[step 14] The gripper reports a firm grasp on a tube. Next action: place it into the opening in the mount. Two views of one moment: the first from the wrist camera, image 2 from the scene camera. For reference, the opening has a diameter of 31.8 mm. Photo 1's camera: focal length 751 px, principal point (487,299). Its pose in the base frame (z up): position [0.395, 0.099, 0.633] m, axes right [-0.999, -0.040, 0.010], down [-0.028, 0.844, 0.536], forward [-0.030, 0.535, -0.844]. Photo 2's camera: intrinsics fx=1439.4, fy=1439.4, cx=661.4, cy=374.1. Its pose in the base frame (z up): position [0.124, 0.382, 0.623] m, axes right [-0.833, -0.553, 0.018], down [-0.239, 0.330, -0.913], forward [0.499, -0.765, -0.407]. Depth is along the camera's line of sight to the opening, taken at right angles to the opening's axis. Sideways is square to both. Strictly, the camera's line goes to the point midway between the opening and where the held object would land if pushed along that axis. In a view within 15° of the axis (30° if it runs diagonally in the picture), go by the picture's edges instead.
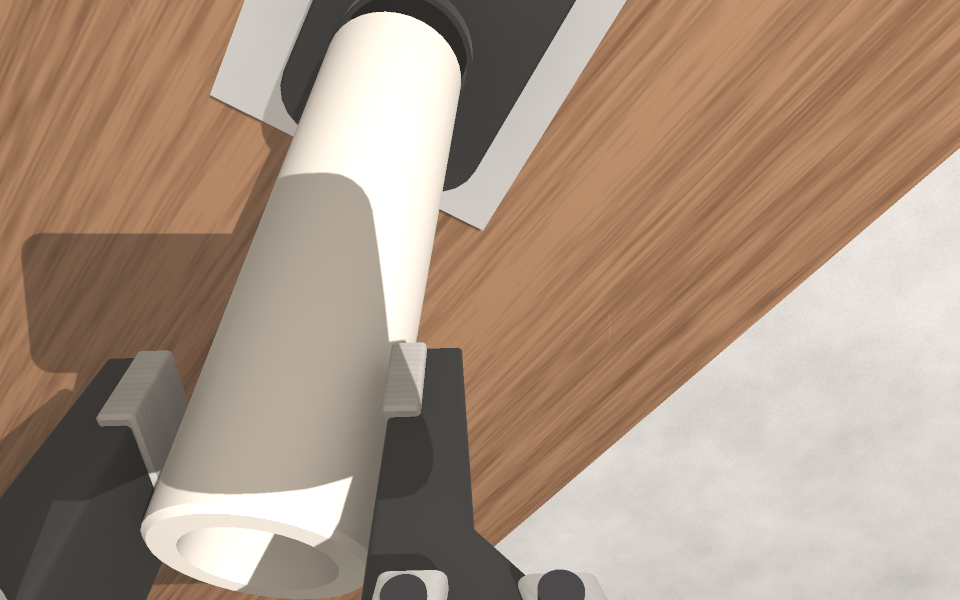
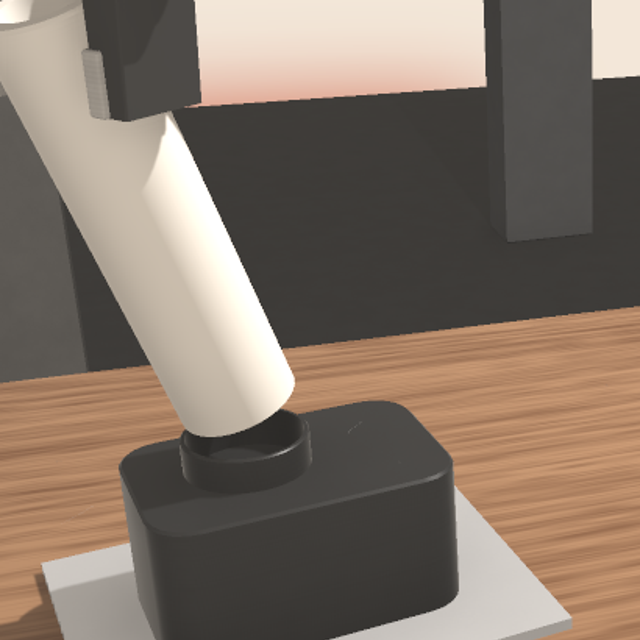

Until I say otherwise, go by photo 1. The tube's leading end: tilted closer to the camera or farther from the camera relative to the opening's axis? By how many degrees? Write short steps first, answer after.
Leading end at (393,75)
50 mm back along its center line: (352,224)
If it were straight, that would be at (366,155)
The difference has a component of 76.4 px farther from the camera
At about 4.91 px/mm, that's 76.4 / 4.91 = 15.6 mm
Its back end leans asin(15.6 / 50) = 18° that way, so its leading end points closer to the camera
So: 18° closer

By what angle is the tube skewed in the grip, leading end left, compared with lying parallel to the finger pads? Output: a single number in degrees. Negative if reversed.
-6
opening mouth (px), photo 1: (402,63)
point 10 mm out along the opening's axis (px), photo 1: (398,75)
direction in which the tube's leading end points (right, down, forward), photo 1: [0.08, -0.76, 0.64]
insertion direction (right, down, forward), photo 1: [-0.01, -0.54, 0.84]
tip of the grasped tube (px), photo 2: (238,399)
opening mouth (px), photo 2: (244,432)
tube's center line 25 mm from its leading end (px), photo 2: (201,324)
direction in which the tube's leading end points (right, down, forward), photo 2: [0.21, 0.79, 0.58]
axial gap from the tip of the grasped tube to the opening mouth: 9.9 mm
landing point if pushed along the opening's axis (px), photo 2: (242,431)
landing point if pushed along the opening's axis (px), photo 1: (397,63)
